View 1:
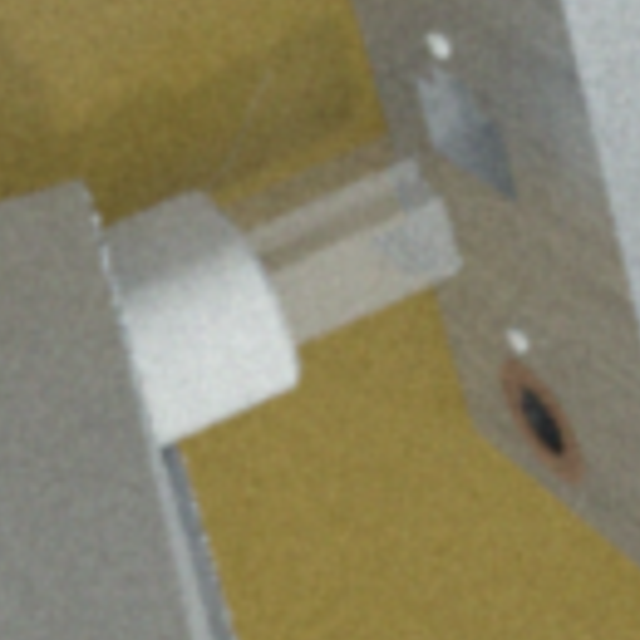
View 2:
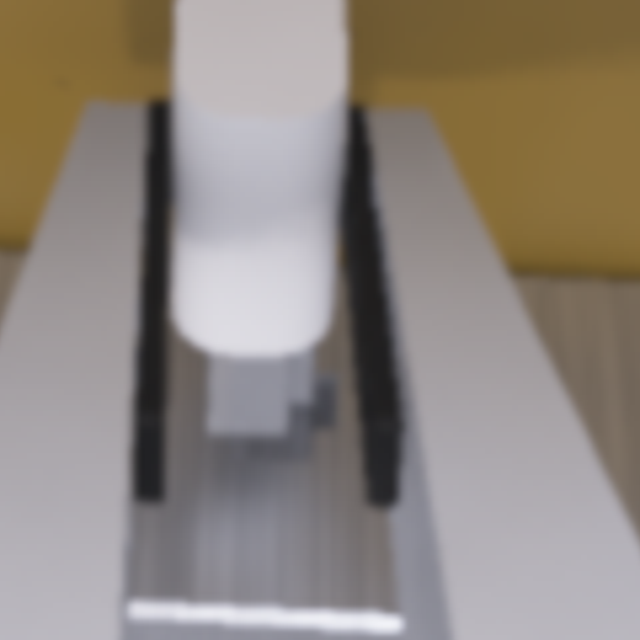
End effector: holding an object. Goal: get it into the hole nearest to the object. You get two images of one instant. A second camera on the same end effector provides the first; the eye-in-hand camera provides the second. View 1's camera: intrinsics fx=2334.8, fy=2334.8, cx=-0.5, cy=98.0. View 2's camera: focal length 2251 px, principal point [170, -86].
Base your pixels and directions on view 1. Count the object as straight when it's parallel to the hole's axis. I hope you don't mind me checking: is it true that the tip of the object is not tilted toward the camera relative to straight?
No
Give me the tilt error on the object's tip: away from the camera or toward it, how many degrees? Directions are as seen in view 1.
Toward the camera, 5°
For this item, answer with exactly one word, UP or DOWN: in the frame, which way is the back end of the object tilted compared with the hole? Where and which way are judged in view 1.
UP
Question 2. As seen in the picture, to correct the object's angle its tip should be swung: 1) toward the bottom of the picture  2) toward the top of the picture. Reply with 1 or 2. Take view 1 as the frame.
2
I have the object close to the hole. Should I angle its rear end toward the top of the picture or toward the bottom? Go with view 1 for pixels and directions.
Bottom
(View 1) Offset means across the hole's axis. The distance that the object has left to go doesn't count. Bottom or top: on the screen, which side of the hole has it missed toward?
bottom
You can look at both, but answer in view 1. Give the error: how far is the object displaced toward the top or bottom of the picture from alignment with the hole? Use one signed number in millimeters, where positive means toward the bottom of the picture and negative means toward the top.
+3.0 mm
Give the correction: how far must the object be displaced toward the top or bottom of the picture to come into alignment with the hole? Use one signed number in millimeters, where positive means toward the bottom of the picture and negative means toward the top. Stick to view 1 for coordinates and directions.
-3.0 mm
